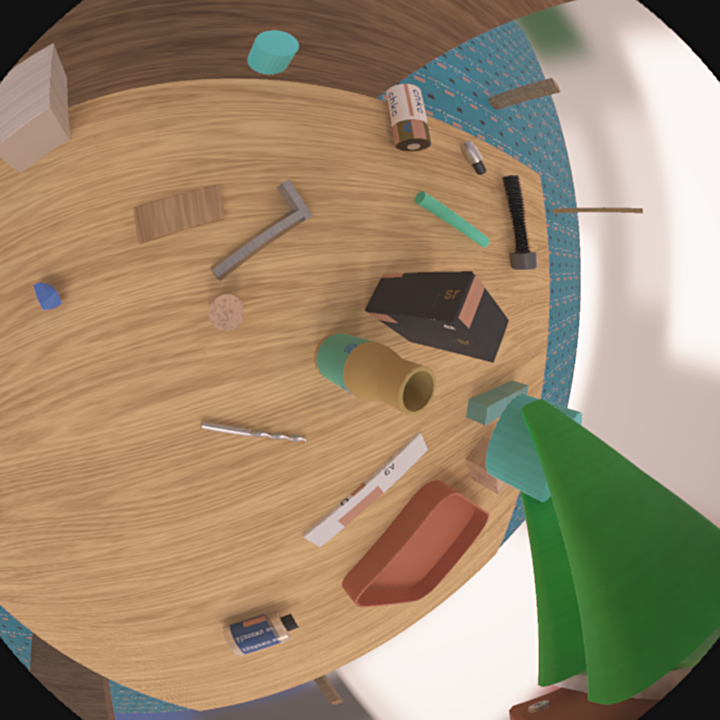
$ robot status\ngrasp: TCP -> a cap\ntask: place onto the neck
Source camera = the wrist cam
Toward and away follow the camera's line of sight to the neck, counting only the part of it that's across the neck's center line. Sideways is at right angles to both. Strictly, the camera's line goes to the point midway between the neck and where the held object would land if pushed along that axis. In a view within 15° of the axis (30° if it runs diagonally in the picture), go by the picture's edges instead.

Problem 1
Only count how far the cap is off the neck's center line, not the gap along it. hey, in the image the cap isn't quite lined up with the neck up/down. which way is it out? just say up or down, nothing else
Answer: down
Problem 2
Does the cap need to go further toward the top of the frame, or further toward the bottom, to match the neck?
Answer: Further toward the top
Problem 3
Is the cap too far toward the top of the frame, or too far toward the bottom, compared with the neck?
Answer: Too far toward the bottom
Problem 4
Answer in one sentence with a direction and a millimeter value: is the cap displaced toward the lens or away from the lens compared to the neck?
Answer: It is displaced 1.6 mm toward the lens.
